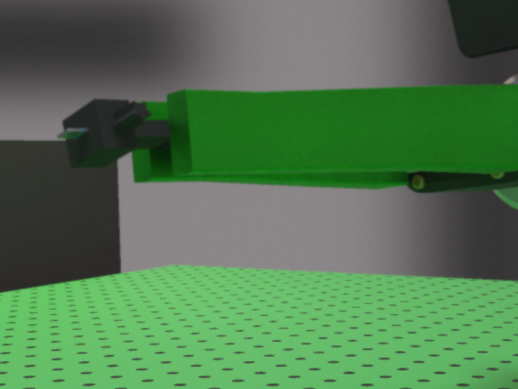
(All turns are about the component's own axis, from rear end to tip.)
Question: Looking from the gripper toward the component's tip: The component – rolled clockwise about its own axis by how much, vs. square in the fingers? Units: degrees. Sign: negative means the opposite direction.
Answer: 10.8
